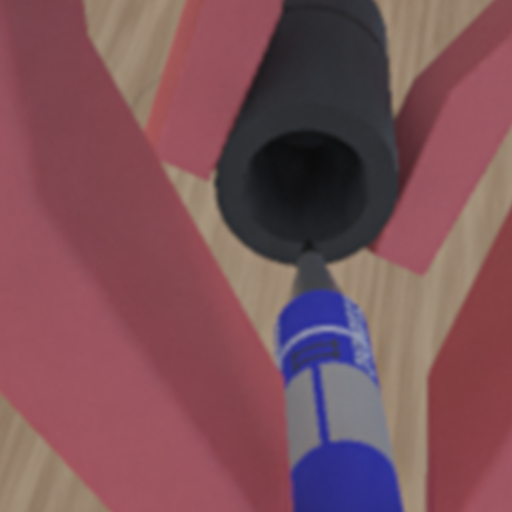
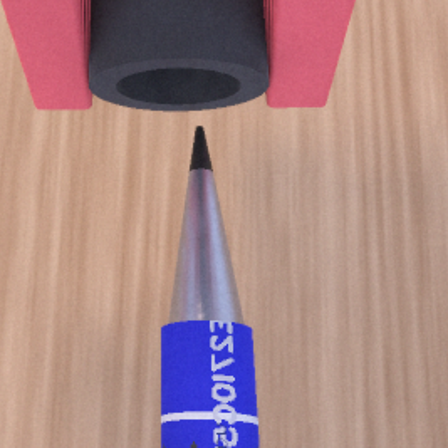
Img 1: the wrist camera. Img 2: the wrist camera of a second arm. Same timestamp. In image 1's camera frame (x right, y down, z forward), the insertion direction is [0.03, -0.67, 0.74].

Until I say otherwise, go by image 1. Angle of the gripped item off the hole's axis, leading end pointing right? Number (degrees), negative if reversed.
-4
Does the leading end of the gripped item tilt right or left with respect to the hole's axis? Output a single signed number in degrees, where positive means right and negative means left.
-4
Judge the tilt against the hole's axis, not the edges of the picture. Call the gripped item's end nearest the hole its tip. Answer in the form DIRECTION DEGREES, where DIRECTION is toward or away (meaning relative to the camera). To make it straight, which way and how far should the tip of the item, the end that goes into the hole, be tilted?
toward 8
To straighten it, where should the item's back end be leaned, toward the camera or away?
It should be leaned away from the camera.
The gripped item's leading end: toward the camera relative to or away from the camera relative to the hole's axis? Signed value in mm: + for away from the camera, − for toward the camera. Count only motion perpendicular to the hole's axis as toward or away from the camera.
5.6
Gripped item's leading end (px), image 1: (307, 243)
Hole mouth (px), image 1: (306, 188)
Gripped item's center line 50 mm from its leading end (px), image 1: (335, 441)
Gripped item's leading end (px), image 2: (199, 127)
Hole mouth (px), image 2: (178, 87)
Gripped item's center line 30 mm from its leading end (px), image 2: (207, 369)
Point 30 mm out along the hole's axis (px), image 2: (184, 333)
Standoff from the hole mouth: 4.2 mm
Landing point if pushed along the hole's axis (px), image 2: (198, 97)
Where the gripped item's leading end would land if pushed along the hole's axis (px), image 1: (307, 226)
